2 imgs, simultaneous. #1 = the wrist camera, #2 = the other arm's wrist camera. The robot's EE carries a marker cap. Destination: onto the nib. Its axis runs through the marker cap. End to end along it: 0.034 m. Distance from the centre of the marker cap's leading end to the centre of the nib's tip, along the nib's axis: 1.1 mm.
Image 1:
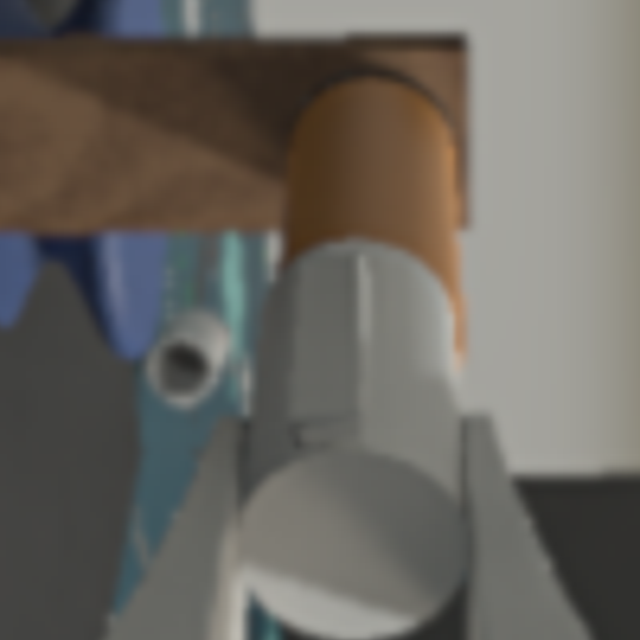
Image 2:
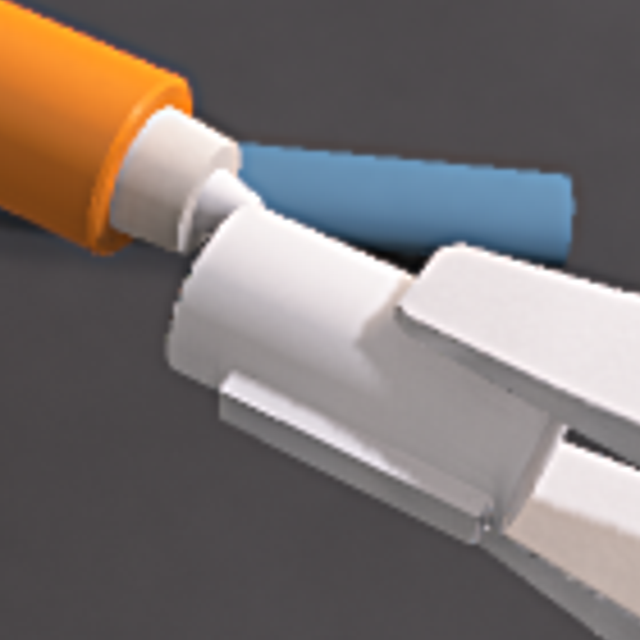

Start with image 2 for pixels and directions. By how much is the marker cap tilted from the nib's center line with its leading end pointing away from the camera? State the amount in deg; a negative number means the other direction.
0
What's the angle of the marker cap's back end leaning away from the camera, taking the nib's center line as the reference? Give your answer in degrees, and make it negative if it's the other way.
0
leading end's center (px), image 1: (356, 326)
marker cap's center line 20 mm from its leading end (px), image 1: (354, 446)
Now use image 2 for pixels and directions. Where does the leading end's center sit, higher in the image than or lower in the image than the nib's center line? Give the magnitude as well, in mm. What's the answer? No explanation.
7 mm lower
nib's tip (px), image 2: (252, 219)
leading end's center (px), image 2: (212, 286)
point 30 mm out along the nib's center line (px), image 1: (360, 607)
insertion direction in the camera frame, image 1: [-0.02, -0.34, 0.94]
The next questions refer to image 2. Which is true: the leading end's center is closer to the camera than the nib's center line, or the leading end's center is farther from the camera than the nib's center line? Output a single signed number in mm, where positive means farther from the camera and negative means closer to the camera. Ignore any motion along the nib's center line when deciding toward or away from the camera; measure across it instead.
-6
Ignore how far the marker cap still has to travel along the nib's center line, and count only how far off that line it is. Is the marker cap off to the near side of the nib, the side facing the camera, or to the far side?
near
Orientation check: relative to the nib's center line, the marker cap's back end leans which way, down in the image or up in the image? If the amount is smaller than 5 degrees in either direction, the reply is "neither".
neither
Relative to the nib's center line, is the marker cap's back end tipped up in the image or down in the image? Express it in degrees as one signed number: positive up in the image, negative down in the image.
0
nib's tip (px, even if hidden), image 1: (364, 410)
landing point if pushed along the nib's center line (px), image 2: (202, 282)
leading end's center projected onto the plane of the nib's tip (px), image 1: (356, 319)
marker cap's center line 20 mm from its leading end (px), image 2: (402, 377)
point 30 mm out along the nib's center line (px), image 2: (537, 351)
